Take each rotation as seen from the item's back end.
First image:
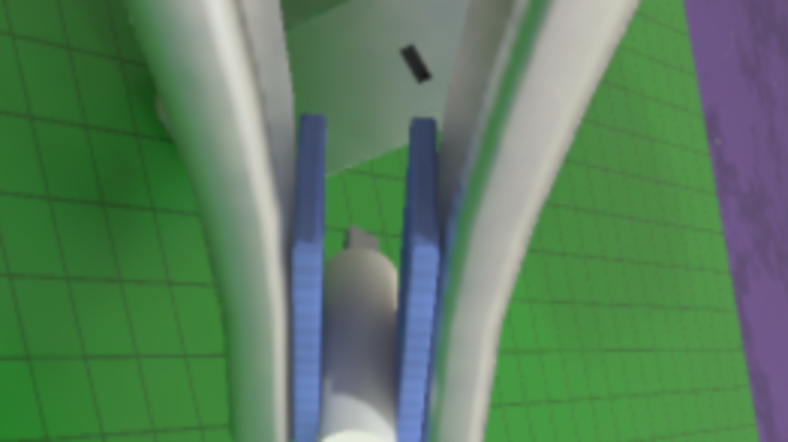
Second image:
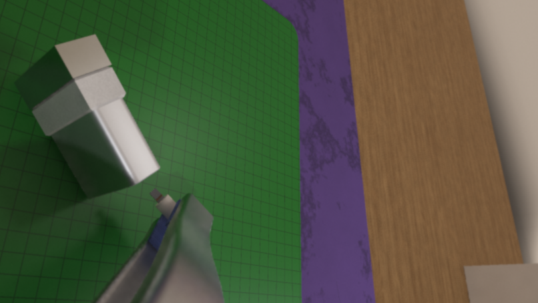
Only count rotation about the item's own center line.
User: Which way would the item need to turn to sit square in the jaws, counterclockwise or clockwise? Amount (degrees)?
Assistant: 31 degrees counterclockwise
